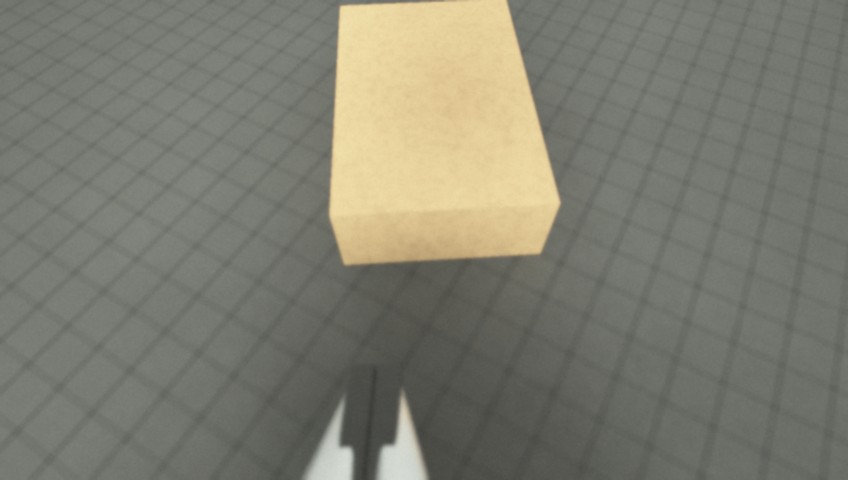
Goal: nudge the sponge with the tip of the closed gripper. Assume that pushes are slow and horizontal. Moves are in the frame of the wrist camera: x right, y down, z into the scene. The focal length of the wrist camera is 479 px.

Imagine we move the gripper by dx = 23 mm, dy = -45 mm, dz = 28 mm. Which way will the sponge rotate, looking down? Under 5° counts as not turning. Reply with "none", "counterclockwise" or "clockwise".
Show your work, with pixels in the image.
The push goes from [378, 391] to [468, 204].
In the image, it goes mostly up.
The center of mass is at [432, 119].
The push's line passes right of the center of mass.
Pushing up, right of the center of mass, turns it counterclockwise.
Answer: counterclockwise

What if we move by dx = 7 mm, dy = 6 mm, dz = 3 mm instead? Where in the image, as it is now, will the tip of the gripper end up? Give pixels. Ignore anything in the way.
[408, 412]

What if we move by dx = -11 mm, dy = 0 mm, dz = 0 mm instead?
[331, 391]
